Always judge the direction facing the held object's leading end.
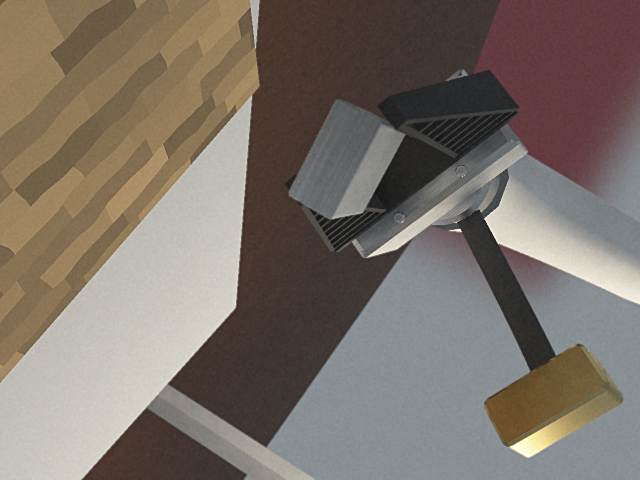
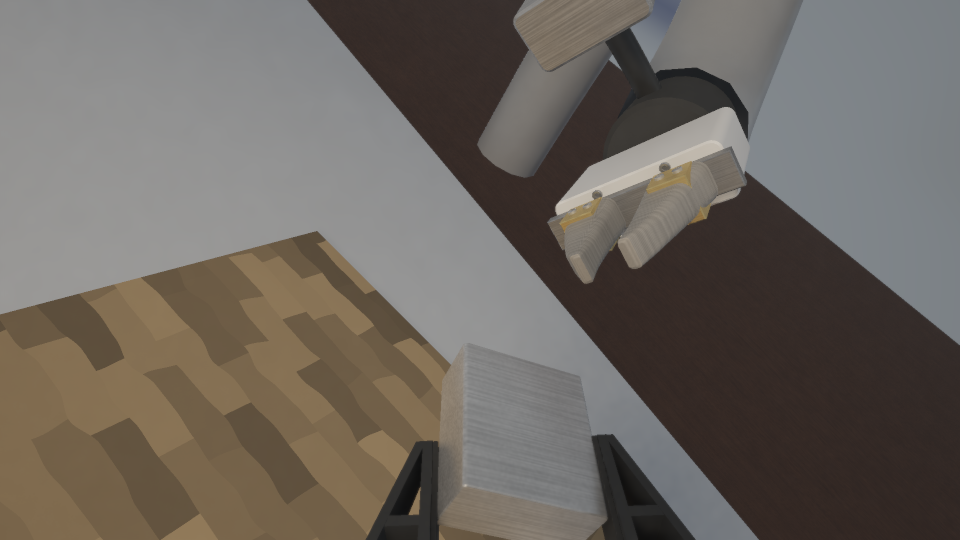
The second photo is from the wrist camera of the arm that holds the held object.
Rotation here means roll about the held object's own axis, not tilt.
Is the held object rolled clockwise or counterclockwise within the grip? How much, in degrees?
24 degrees counterclockwise
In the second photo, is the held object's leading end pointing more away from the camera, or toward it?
Away
